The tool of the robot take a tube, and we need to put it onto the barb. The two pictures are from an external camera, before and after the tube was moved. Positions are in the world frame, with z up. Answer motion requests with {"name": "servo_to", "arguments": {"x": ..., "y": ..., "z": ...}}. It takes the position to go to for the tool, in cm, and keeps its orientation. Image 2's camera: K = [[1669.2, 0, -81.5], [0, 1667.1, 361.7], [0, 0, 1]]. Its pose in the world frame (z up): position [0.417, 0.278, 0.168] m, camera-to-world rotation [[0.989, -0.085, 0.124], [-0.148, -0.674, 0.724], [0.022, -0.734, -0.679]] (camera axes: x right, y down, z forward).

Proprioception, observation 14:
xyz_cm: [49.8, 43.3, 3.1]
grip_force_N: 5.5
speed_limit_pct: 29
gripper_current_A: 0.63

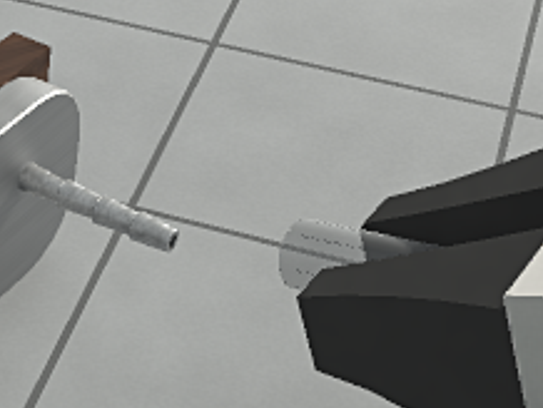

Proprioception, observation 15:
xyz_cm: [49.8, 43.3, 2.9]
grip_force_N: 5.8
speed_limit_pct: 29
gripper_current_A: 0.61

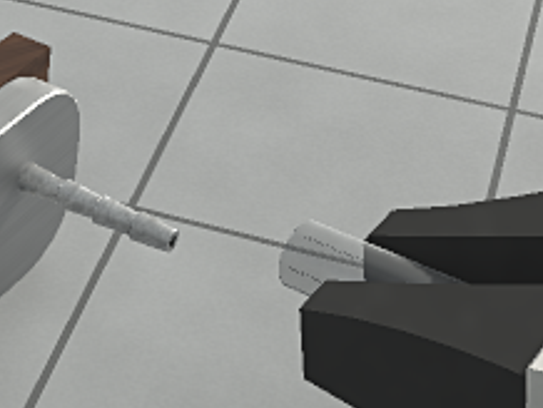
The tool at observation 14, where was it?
[49.8, 43.3, 3.1]

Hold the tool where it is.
{"name": "servo_to", "arguments": {"x": 49.8, "y": 43.3, "z": 2.9}}
